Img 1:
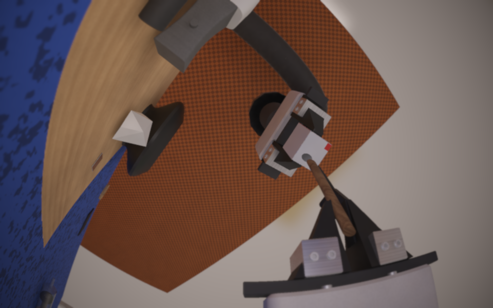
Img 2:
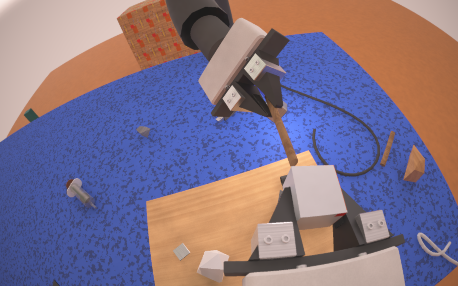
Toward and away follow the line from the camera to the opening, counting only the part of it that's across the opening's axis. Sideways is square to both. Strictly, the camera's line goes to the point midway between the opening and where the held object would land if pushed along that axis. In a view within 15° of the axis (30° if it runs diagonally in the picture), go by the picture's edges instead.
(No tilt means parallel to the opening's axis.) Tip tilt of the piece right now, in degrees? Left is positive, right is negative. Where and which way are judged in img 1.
-5°

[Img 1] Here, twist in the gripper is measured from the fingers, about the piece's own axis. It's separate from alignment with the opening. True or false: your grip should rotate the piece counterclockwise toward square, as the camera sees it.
True

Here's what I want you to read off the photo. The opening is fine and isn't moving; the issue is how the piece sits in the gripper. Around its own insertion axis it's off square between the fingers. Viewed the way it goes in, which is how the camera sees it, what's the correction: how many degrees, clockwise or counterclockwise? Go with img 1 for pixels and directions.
32 degrees counterclockwise

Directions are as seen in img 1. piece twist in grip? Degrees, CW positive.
+32°

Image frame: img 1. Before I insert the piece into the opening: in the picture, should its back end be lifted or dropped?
Lifted

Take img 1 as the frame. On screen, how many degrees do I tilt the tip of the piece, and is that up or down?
3°, down
